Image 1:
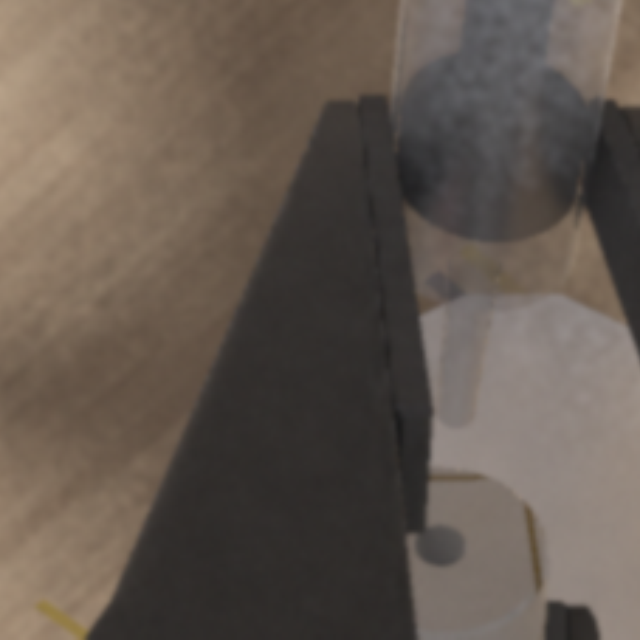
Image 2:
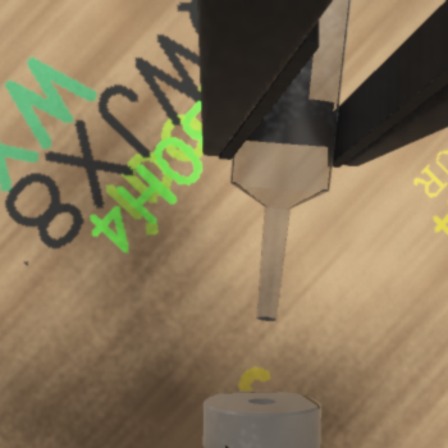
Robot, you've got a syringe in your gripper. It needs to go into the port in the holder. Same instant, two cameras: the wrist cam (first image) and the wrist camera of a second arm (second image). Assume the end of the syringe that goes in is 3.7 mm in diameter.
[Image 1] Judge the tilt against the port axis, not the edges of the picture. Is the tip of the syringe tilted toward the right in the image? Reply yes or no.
no
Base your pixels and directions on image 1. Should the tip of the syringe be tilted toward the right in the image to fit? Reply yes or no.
yes
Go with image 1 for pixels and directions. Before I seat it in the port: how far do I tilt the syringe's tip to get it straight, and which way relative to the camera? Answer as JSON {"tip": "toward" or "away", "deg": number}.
{"tip": "toward", "deg": 6.6}
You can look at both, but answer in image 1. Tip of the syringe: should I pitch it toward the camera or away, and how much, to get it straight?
Toward, 6.6°
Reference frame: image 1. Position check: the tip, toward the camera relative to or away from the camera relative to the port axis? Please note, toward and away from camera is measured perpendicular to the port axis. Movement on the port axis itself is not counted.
away
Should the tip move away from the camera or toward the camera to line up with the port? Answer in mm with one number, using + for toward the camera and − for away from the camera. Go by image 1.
2
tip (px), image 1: [455, 412]
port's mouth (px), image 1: [440, 545]
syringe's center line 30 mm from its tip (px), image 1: [493, 127]
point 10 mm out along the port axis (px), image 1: [443, 453]
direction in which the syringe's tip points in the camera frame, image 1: [-0.07, 0.82, 0.57]
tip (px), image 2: [266, 318]
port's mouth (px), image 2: [262, 401]
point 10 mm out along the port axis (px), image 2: [263, 334]
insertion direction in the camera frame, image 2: [0.00, 0.99, 0.14]
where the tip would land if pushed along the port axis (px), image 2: [265, 398]
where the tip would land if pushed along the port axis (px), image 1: [451, 523]
